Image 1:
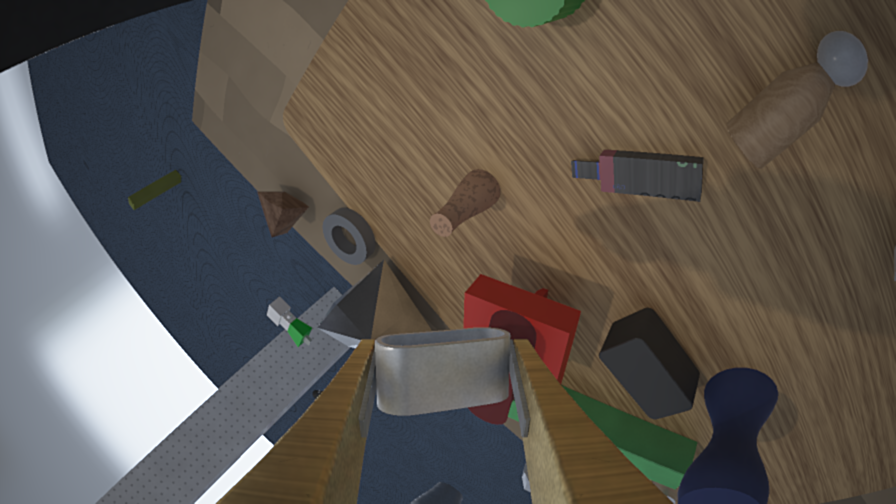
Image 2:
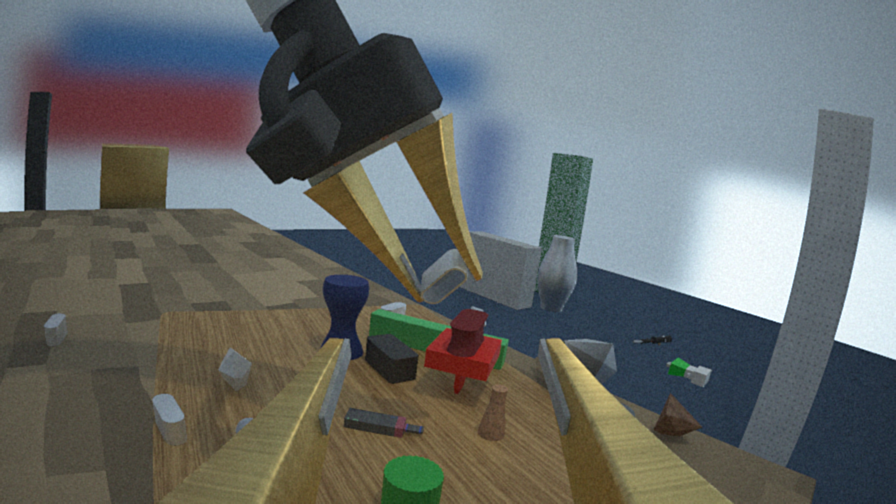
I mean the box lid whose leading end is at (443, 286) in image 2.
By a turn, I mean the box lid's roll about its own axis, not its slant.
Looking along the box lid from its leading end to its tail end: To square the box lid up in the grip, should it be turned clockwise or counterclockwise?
Clockwise
